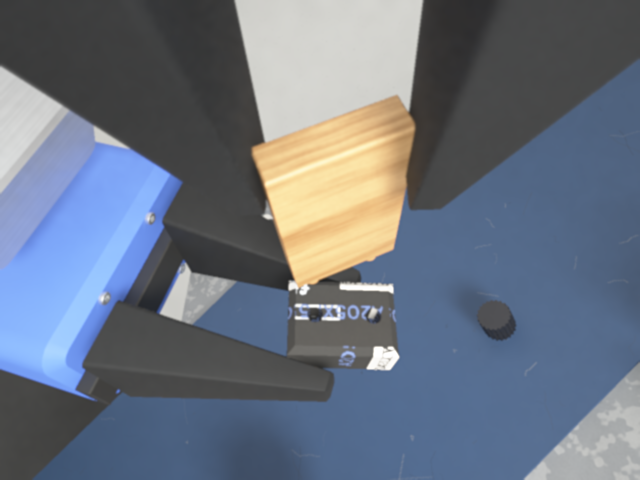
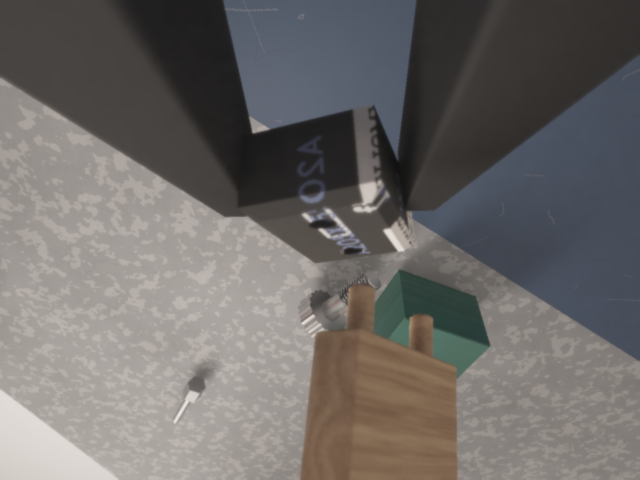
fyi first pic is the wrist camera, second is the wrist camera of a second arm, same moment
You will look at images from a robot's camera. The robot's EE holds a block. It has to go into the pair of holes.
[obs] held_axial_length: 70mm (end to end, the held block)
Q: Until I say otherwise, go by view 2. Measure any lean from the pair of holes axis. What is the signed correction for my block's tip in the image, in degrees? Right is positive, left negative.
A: -8°
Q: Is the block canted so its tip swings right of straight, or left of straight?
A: Right
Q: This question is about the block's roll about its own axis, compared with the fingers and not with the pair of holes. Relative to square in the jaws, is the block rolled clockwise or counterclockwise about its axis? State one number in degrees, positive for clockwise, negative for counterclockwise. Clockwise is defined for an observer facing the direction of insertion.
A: -22
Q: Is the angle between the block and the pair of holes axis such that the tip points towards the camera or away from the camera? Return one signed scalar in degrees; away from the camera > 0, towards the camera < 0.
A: 6
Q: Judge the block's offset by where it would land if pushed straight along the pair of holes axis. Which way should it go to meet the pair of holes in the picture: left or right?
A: Left
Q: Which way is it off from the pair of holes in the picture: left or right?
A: Right
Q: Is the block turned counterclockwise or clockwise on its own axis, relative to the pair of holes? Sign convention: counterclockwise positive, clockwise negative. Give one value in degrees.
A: 22
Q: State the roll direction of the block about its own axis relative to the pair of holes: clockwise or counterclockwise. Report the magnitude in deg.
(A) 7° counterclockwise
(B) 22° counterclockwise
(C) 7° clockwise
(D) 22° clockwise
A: B
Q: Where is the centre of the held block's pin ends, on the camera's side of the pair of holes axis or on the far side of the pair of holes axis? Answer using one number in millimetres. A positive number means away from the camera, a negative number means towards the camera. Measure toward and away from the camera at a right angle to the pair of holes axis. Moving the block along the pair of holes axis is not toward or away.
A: -5.1
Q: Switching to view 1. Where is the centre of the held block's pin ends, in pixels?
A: [340, 266]
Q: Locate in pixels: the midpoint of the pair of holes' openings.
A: [344, 315]
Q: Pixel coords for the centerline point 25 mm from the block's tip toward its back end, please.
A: [339, 234]
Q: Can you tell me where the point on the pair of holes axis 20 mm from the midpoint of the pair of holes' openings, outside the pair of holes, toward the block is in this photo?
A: [352, 290]
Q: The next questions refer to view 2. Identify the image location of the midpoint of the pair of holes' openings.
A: [338, 238]
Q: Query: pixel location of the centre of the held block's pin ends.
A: [394, 302]
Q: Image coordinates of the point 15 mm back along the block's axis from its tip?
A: [390, 384]
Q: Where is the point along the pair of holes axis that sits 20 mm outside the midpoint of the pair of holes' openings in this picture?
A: [345, 334]
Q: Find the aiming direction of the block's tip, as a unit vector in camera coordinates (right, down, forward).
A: [0.10, -0.91, 0.40]
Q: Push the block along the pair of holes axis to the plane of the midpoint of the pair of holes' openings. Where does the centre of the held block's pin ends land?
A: [386, 226]
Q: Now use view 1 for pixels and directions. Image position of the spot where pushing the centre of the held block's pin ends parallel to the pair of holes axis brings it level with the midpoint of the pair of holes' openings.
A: [335, 286]
